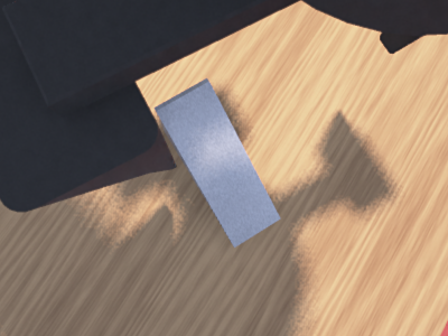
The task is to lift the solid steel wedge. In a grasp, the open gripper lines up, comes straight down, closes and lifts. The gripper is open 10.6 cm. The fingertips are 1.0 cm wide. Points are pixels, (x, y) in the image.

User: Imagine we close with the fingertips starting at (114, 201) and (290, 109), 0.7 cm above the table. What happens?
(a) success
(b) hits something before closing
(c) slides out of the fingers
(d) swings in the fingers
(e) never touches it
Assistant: a
